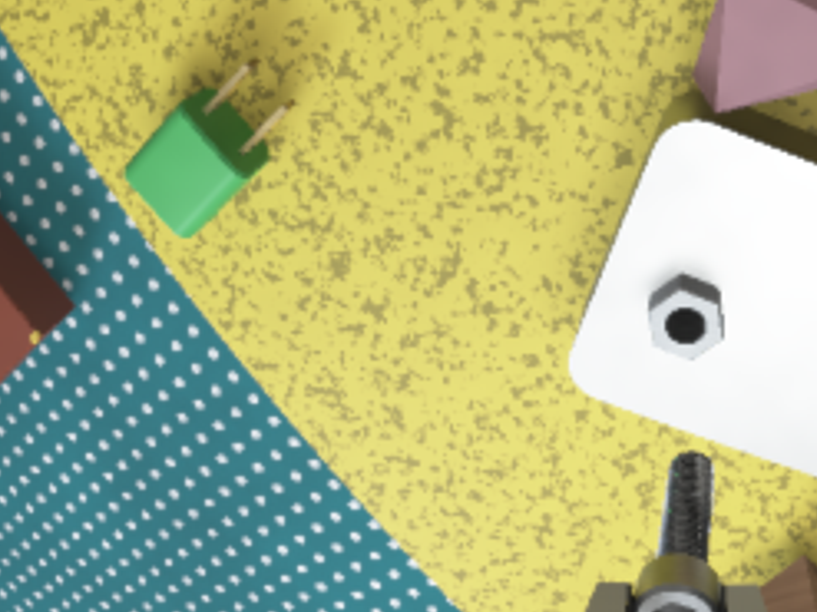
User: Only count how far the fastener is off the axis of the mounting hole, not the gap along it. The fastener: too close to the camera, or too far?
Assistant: Too far
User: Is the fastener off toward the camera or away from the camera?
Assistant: away from the camera
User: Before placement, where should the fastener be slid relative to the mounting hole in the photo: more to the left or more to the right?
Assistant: It should be slid more to the left.
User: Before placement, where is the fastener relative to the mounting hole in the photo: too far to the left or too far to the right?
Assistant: It's too far to the right.
